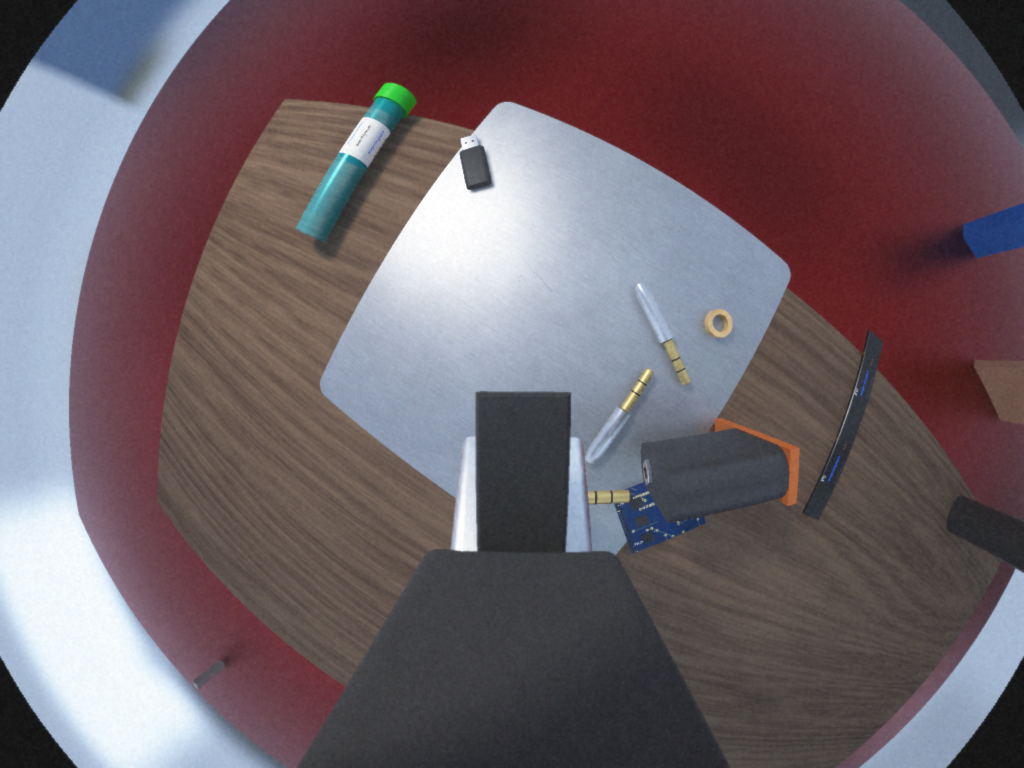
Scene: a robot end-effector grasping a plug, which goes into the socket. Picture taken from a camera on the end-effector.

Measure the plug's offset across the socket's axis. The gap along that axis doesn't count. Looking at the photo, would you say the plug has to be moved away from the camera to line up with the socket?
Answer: Yes
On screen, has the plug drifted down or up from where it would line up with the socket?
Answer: Down
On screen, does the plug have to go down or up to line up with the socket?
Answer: Up
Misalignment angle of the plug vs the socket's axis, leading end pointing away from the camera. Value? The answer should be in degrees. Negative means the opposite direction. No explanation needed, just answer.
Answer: 9.3
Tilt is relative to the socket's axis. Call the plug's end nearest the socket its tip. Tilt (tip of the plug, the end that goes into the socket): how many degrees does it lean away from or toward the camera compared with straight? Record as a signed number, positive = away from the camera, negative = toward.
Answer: 9.3°
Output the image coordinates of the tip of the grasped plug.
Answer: (629, 496)
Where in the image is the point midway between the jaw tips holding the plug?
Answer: (522, 495)
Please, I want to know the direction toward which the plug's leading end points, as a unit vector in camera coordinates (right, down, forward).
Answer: [1.00, 0.01, -0.03]
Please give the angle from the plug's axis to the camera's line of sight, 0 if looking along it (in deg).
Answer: 73.2
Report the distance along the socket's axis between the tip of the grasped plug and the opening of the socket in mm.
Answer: 12 mm
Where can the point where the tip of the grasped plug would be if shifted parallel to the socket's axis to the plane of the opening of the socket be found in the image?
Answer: (653, 492)
